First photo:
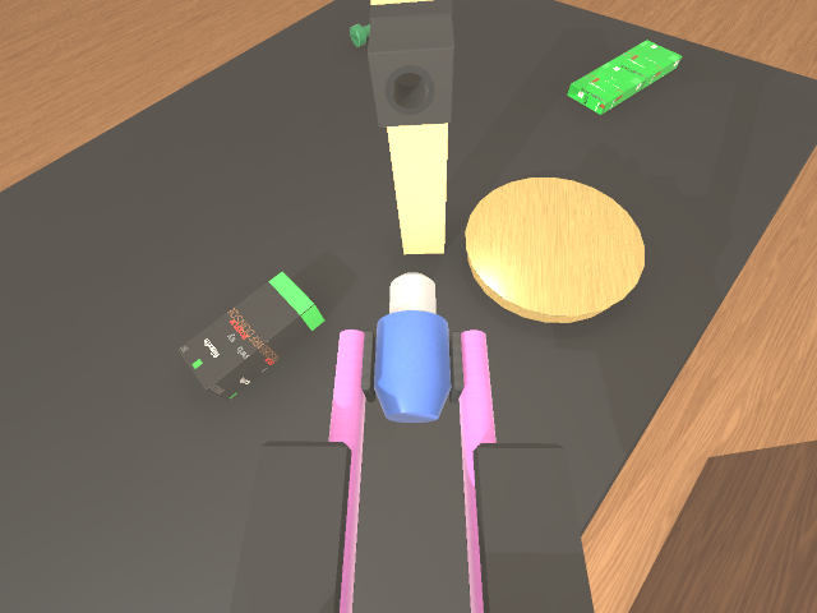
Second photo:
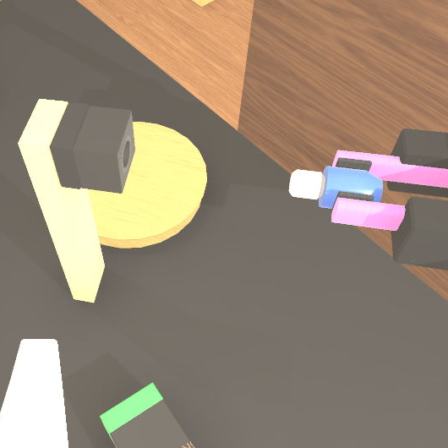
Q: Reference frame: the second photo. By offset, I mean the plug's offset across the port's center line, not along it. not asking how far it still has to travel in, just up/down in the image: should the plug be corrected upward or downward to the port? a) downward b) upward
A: b
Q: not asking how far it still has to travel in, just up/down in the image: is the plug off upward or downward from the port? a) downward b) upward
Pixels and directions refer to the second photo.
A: a
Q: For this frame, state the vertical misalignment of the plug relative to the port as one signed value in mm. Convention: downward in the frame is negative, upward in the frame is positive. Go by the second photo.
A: -3.8 mm
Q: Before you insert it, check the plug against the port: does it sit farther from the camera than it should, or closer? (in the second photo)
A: Farther
